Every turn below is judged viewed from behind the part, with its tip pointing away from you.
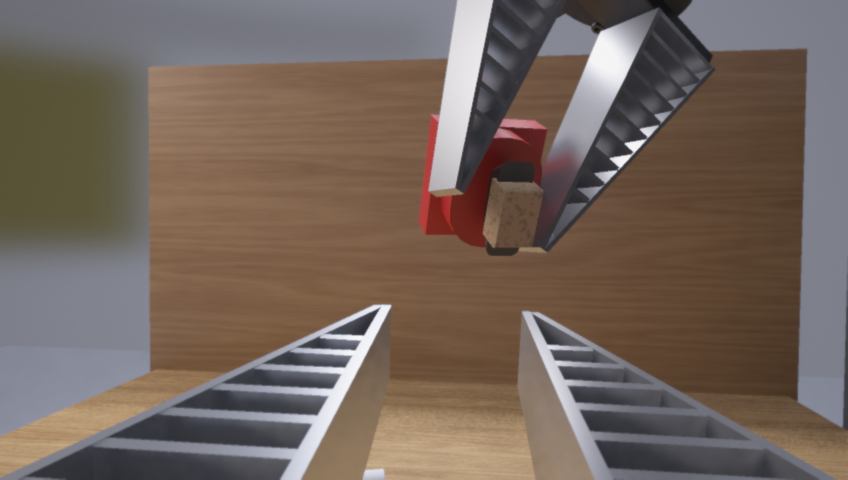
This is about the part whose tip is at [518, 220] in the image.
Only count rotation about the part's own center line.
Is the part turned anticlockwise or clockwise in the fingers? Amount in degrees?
32° clockwise
